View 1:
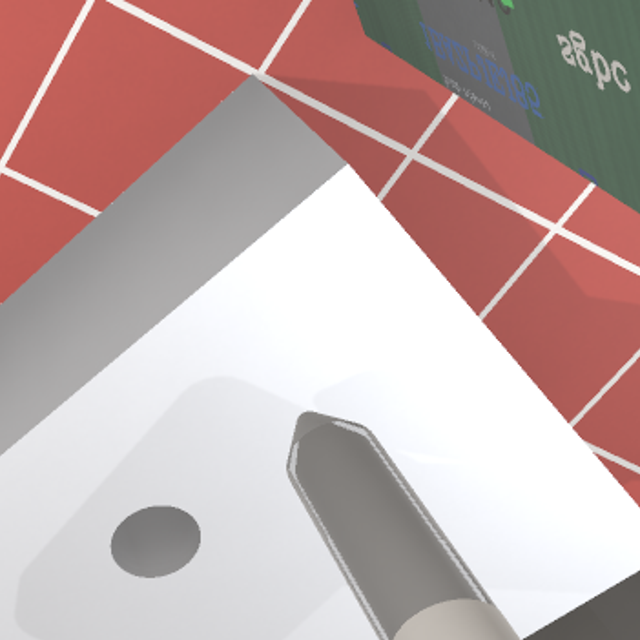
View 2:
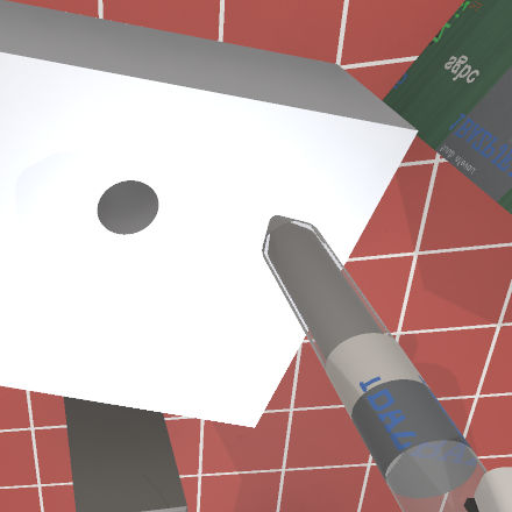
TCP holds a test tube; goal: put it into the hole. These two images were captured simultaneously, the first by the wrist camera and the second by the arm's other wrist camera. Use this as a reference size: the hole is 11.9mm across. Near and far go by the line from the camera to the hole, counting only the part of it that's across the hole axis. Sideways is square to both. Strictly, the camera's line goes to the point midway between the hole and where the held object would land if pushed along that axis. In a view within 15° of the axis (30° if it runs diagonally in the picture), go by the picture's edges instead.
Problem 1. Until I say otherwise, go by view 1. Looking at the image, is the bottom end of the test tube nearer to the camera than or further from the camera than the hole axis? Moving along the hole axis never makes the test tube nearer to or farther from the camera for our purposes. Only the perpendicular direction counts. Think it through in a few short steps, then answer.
View 1: tip at (307, 420), hole at (155, 542)
View 2: tip at (276, 221), hole at (127, 208)
Let g be the gap along the axis, d the offset away from view 1's camera, and s the offset to the right in view 1
s ≈ 22.6 mm
In view 1 it looks -8.3 mm out along the axis: 0.61 g + 0.79 d - 0.09 s = -8.3
In view 2 it looks 24.9 mm across the axis (right is positive): -0.75 d + 0.66 s = 24.9
Solving: g = 7.0 mm, d = -13.3 mm
Answer: nearer
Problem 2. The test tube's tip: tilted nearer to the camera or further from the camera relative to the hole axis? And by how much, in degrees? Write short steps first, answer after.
Tip at (307, 420)
30 mm back along its center line: (403, 571)
If it were straight, that would be at (400, 570)
The difference has a component of 2.4 px further from the camera
At about 7.69 px/mm, that's 2.4 / 7.69 = 0.3 mm
Its rear end leans asin(0.3 / 30) = 1° that way, so its tip points nearer to the camera
Answer: nearer, 1°
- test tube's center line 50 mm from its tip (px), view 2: (390, 405)
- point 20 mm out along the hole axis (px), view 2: (144, 261)
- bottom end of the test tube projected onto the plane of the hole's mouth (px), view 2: (265, 204)
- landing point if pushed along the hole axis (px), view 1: (290, 392)
